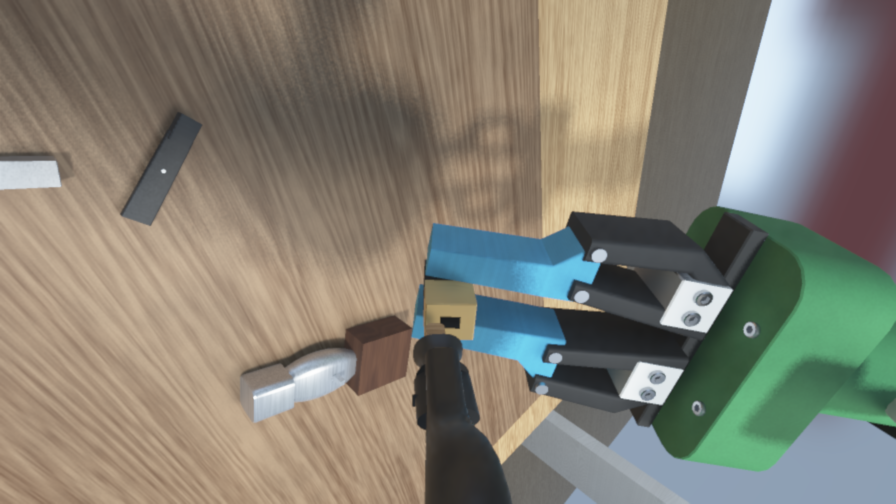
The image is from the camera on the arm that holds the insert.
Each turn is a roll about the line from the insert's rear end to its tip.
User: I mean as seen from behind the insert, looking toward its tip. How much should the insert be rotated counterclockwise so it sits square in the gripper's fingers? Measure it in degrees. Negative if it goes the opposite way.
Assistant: +2
